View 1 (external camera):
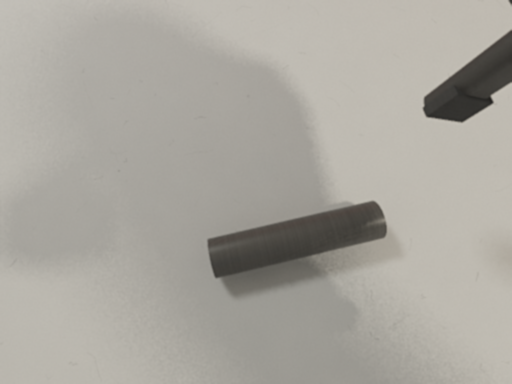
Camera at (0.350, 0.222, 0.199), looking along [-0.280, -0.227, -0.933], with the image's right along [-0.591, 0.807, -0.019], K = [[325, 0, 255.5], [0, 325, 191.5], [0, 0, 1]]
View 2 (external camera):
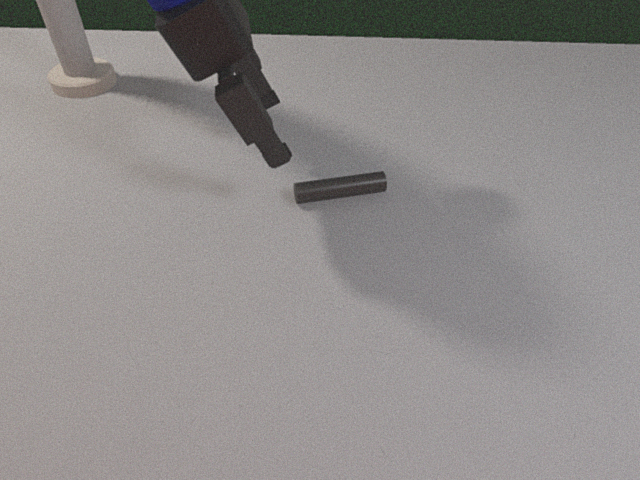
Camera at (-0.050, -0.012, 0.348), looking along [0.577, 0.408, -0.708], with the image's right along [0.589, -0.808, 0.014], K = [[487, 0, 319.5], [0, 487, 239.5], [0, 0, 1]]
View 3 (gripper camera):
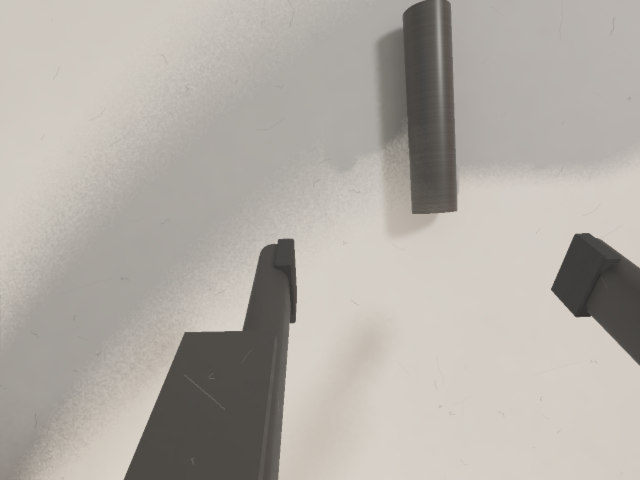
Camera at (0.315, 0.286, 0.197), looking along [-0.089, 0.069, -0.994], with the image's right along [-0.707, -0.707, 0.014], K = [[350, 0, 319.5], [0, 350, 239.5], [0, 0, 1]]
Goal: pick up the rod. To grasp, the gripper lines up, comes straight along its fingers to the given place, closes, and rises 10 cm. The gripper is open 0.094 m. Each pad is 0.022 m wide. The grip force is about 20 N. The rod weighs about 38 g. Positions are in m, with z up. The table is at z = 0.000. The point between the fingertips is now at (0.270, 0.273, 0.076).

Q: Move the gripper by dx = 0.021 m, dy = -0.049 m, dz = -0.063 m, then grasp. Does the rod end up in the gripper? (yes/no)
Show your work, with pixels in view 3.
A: Open fingertips: (339, 150) and (520, 147)
Their height above the table: 0.013 m
Way in: clear.
The fingers overlap it by 0.016 m from their tips.
Width at the pads: 0.022 m
Once gripped, the pads press on it head-on.
Weight: about 38 g
Center of mass: (430, 115)
The pads can hold that.
Answer: yes
